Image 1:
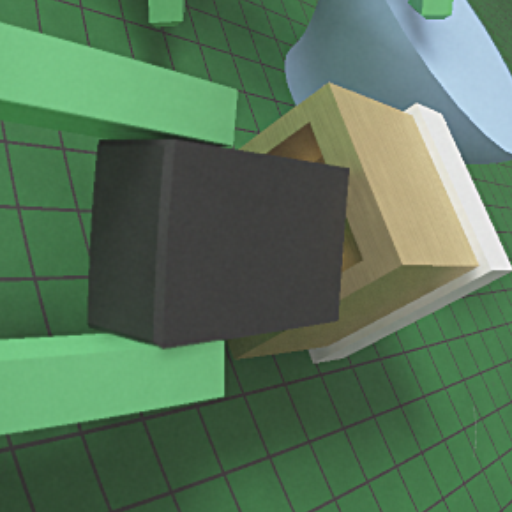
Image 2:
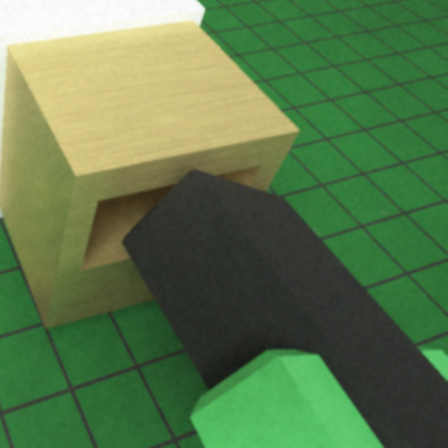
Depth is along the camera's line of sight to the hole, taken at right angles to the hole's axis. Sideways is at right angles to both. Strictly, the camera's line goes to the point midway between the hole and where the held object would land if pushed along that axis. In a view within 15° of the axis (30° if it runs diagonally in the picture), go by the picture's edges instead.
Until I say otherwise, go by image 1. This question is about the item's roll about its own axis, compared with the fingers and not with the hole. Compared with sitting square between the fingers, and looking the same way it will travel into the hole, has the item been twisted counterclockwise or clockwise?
clockwise
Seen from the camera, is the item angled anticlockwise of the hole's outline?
No
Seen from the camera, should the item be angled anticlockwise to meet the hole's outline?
Yes
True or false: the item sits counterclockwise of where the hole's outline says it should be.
False.
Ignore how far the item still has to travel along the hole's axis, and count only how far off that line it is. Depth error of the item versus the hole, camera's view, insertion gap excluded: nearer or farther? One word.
nearer
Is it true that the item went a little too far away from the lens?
No
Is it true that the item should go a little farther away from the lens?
Yes
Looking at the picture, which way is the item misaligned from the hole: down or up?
Down
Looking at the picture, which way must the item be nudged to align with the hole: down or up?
Up
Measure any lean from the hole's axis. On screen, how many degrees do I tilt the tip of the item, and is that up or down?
2.0°, down
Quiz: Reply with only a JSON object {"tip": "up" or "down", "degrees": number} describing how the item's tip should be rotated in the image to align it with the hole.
{"tip": "down", "degrees": 2.0}
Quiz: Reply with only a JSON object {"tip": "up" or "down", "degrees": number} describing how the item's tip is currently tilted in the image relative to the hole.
{"tip": "up", "degrees": 2.0}
